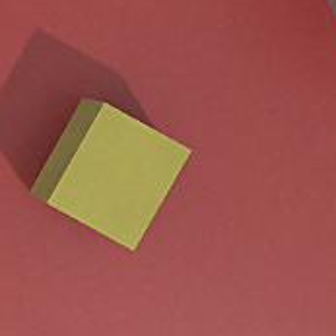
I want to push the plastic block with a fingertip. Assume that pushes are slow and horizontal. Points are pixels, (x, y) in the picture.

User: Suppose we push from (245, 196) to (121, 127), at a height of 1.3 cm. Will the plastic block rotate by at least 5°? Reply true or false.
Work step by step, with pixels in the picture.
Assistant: In the picture, it goes mostly left.
The center of mass is at (107, 172). Projected to the push's height, it's at (112, 174).
The push's line passes above the center of mass.
Pushing left, above the center of mass, turns it counterclockwise.
Answer: true
